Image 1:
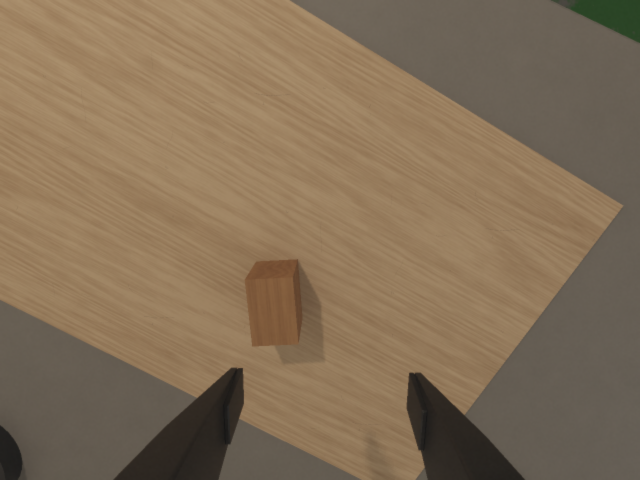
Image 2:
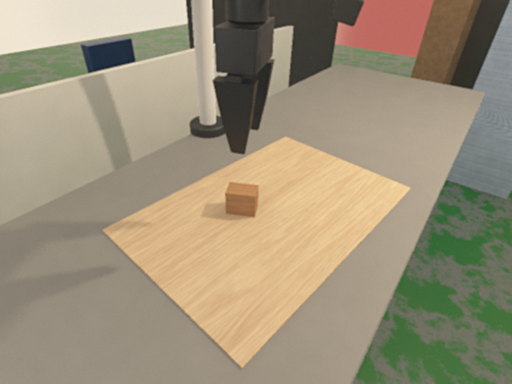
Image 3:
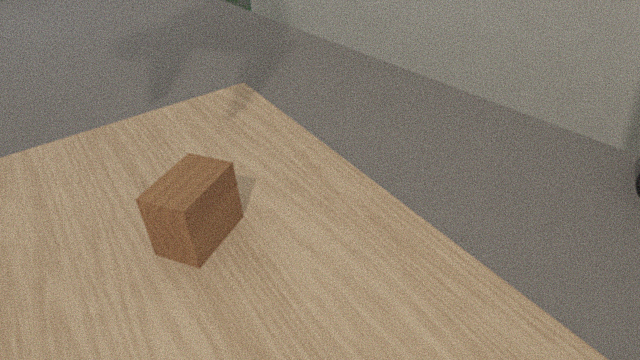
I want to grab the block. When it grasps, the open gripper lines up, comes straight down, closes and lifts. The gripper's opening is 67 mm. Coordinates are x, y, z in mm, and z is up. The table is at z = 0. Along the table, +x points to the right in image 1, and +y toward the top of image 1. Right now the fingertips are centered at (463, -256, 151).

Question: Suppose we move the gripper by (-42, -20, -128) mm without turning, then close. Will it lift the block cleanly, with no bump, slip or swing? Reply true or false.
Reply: true

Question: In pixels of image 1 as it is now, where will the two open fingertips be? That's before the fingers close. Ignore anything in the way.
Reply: (224, 306) and (315, 308)
